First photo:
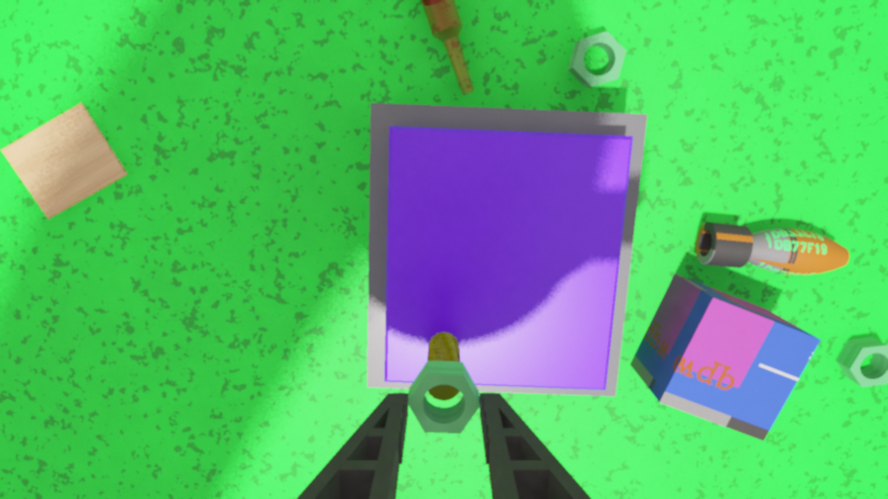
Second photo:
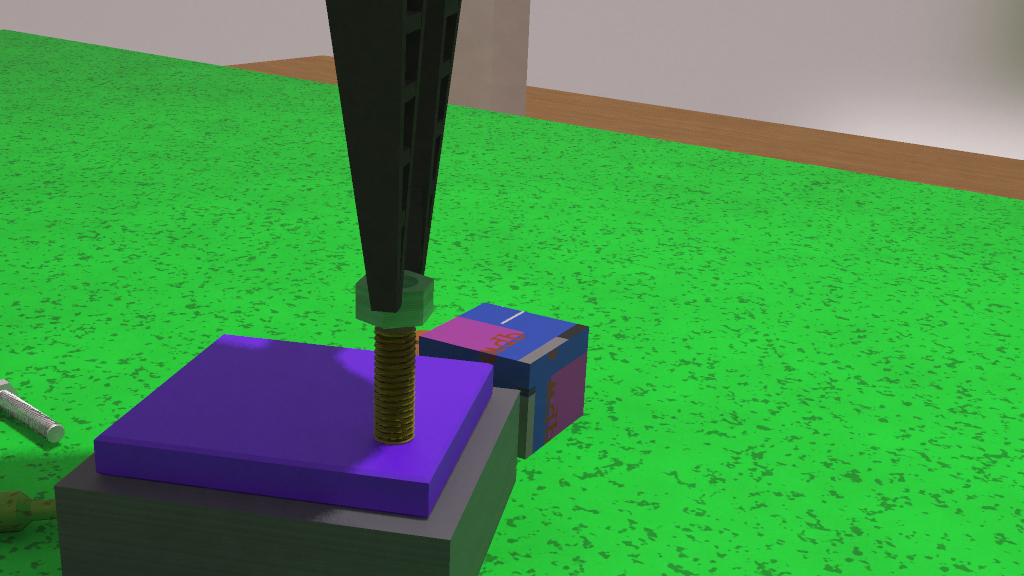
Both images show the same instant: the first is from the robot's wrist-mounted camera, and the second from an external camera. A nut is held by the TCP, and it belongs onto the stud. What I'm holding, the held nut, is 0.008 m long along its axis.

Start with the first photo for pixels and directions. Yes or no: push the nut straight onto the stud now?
Yes. It's lined up and straight, so guide it straight on.
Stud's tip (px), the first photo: (443,384)
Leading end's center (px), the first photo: (443,388)
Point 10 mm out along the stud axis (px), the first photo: (443,402)
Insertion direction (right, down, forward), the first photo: [0.00, -0.21, 0.98]
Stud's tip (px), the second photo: (395,327)
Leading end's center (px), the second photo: (394,316)
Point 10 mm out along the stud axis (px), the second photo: (395,286)
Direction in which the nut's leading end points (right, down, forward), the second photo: [-0.04, 0.95, 0.31]
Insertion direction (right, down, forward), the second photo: [-0.04, 0.95, 0.31]
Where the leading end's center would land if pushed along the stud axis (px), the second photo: (394,327)
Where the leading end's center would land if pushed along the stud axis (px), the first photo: (443,384)
